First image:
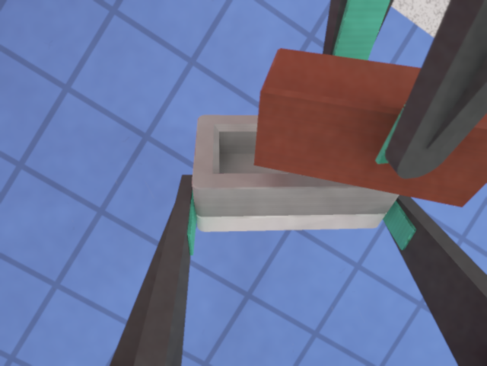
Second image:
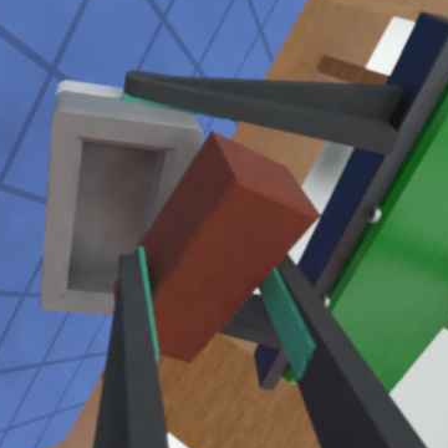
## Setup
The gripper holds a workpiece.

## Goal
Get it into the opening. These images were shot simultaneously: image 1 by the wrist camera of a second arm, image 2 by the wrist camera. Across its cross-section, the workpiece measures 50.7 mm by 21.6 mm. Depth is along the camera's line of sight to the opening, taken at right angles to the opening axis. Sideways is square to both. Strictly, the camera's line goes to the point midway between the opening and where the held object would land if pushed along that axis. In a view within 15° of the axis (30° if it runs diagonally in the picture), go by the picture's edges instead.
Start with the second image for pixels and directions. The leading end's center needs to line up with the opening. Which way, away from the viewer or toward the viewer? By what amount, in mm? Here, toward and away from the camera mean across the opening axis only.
4.1 mm away
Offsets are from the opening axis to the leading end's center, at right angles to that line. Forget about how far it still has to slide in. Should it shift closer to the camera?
No
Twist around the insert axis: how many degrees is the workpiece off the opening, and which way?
18°, clockwise
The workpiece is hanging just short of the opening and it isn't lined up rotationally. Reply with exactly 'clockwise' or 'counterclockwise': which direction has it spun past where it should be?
clockwise
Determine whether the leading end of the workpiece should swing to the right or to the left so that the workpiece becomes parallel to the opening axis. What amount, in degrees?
0°
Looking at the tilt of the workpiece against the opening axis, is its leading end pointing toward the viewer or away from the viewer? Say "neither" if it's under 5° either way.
neither
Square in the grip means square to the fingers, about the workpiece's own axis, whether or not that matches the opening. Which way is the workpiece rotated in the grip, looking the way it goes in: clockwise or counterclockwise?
clockwise
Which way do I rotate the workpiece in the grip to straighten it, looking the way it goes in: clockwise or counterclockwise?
counterclockwise
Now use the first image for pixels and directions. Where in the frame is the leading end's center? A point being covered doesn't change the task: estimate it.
(351, 159)
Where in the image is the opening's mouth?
(292, 146)
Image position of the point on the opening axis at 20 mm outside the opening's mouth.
(304, 94)
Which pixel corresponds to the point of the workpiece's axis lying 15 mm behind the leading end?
(371, 112)
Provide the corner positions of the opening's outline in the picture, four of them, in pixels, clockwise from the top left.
(219, 127), (353, 127), (375, 168), (218, 169)
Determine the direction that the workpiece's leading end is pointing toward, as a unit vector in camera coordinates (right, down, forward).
[-0.03, 0.67, 0.74]
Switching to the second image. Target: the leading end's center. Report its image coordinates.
(192, 229)
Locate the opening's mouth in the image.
(111, 231)
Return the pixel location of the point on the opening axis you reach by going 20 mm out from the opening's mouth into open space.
(114, 275)
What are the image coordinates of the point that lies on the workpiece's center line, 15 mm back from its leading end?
(203, 265)
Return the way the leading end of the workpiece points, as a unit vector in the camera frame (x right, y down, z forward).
[-0.07, -0.63, 0.77]
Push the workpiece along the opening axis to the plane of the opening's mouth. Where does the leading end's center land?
(185, 206)
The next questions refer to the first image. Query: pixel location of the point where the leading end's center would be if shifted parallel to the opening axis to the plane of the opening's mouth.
(339, 187)
